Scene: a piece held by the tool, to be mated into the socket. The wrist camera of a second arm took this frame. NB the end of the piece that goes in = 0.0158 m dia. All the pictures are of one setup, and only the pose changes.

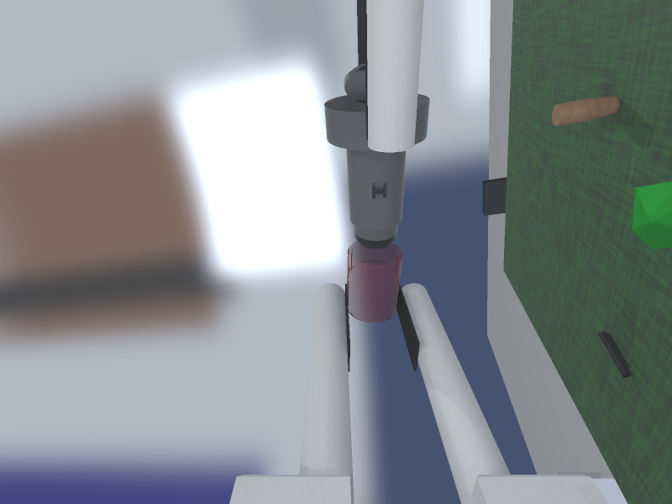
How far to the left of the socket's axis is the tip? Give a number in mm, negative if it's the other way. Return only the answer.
0.1
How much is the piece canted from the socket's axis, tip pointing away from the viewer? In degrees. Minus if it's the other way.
1
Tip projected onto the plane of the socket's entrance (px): (374, 250)

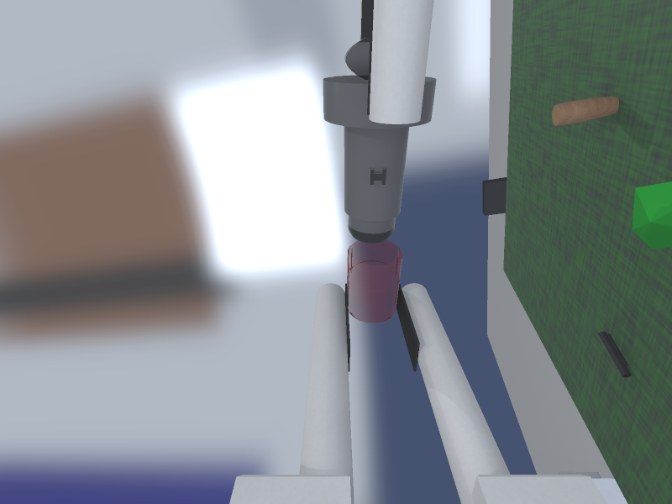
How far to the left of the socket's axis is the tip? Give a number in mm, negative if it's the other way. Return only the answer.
1.9
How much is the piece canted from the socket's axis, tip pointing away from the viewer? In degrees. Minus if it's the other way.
-2
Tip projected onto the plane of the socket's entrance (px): (369, 260)
